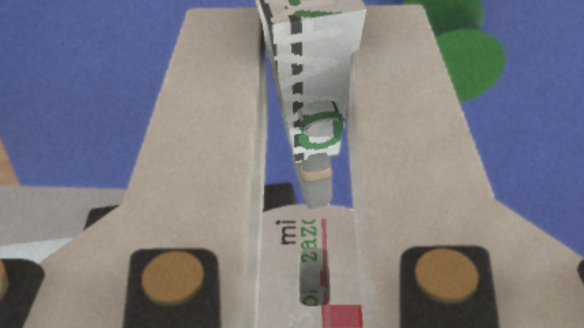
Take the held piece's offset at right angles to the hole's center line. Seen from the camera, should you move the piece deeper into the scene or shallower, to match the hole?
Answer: Shallower

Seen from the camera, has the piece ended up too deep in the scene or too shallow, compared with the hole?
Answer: Too deep

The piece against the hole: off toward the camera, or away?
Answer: away

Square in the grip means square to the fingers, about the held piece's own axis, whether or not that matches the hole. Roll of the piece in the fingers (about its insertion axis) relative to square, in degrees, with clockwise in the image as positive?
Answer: -12°

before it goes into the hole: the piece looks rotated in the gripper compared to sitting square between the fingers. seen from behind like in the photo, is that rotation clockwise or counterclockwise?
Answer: counterclockwise

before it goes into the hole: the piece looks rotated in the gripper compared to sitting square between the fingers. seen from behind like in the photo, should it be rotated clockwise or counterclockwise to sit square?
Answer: clockwise

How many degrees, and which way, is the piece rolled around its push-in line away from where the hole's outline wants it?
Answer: 12° counterclockwise.
